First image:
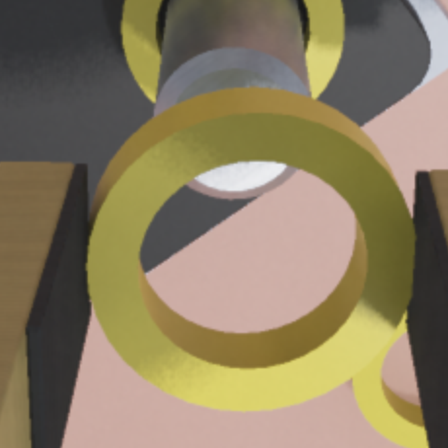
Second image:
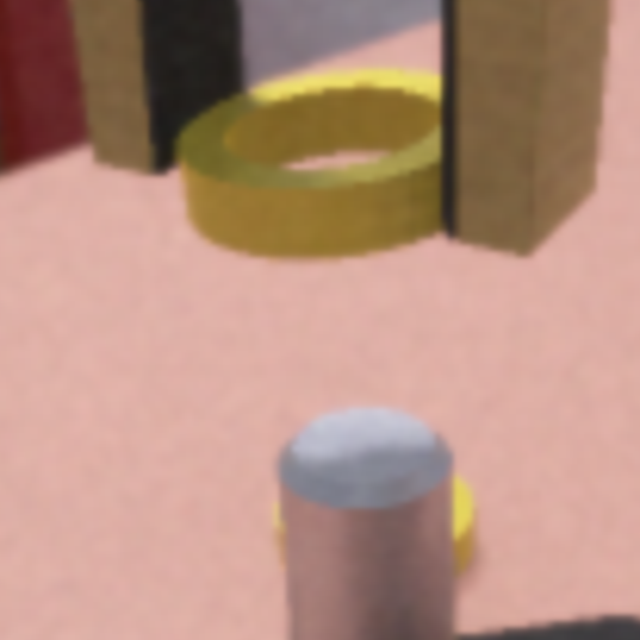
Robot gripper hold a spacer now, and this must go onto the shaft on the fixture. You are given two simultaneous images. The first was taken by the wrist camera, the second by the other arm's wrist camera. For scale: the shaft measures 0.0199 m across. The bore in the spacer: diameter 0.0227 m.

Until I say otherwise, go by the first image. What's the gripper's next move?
Swing the spacer's tail end 4° left, pivoting on its leading end. Move the spacer 1.2 mm left. Then slide it straight on.
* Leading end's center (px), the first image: (246, 235)
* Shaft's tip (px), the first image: (234, 130)
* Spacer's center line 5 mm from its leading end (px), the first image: (250, 256)
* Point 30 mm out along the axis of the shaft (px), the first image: (235, 234)
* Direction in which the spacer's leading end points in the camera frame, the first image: [-0.05, -0.40, 0.92]
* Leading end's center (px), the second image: (342, 194)
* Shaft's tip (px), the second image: (363, 444)
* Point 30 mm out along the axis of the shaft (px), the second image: (351, 198)
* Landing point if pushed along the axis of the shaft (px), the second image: (355, 441)
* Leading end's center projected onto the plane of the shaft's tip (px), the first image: (243, 131)
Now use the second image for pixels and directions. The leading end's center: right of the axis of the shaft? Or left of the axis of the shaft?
Left
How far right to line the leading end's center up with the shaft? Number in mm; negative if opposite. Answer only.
1.0
